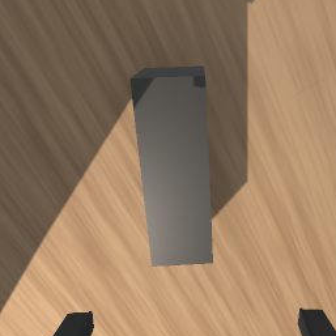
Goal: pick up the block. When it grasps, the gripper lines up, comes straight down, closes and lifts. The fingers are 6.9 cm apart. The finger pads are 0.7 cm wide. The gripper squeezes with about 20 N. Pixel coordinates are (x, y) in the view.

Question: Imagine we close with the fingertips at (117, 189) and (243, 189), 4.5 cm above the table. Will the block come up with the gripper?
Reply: Yes.
